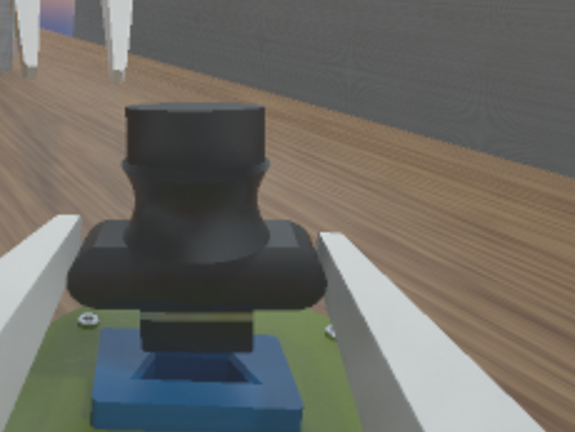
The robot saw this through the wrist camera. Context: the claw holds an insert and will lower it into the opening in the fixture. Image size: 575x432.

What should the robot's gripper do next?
Swing the insert's upper end 6° right, pivoting on its tip. Turn it 6° counterclockwise, as seen from its upper end. Then slide it straight in.
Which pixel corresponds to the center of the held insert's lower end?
(197, 341)
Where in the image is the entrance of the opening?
(194, 364)
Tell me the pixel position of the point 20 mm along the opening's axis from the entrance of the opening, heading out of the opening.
(204, 262)
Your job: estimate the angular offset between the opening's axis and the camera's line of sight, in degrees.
58°
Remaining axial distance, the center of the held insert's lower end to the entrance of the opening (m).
0.0047 m
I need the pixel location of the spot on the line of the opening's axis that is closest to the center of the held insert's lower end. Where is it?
(197, 341)
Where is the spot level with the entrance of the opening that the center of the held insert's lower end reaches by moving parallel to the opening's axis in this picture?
(195, 365)
